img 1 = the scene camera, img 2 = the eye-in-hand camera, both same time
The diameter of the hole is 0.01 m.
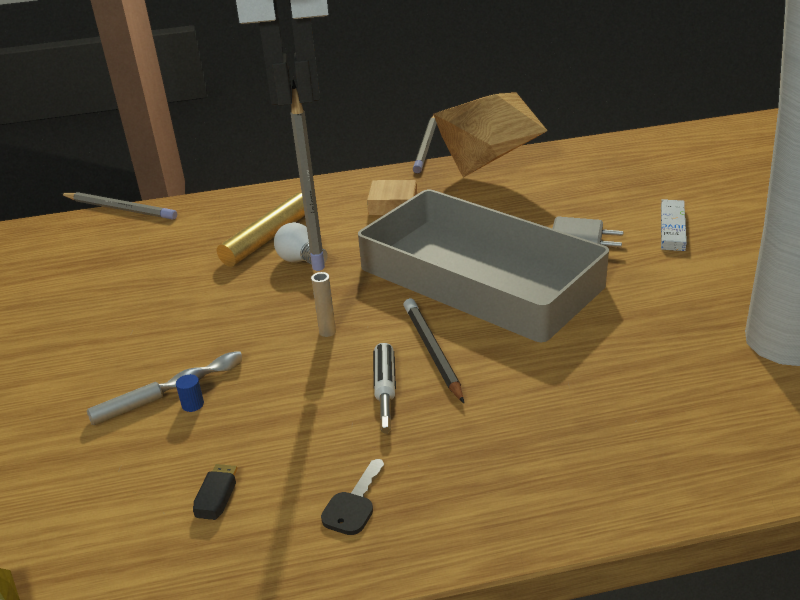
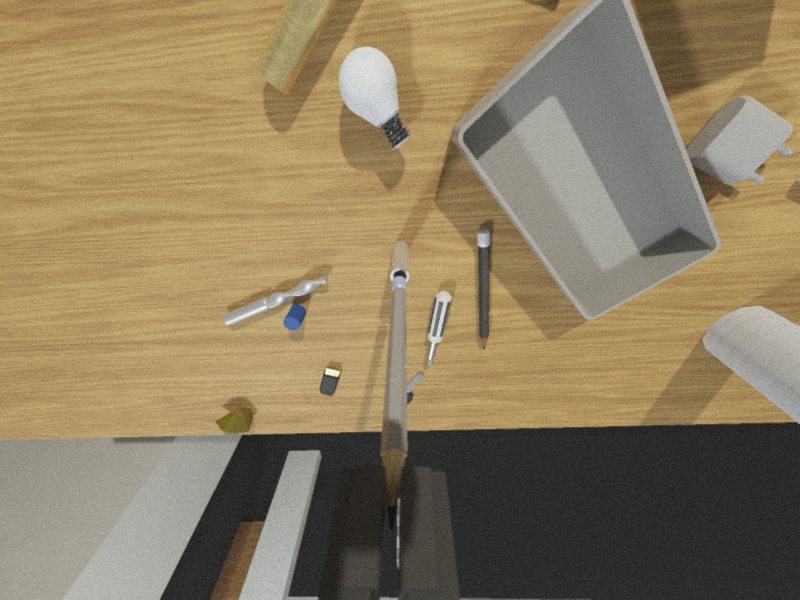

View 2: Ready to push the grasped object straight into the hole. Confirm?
Yes. It's lined up and straight, so slide it straight in.
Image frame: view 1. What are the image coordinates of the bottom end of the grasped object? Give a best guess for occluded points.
[318, 268]
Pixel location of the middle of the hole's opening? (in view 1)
[320, 277]
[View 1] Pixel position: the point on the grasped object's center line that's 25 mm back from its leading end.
[314, 238]
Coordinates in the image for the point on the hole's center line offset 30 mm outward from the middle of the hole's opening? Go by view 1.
[315, 242]
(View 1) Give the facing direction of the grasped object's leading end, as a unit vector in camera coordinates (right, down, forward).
[0.06, 0.82, 0.57]
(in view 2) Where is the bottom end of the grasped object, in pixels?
[399, 281]
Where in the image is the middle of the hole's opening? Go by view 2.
[399, 276]
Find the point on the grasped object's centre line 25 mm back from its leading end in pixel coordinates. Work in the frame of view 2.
[398, 301]
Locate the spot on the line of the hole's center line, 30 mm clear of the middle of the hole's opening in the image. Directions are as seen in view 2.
[399, 299]
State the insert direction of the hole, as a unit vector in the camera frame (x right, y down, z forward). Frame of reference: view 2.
[0.02, -0.54, 0.84]
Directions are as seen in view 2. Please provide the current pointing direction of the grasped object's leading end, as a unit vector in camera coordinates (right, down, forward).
[0.02, -0.54, 0.84]
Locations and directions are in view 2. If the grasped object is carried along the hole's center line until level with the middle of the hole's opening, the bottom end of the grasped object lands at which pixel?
[399, 276]
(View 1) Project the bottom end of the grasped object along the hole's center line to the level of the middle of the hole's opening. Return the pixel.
[319, 276]
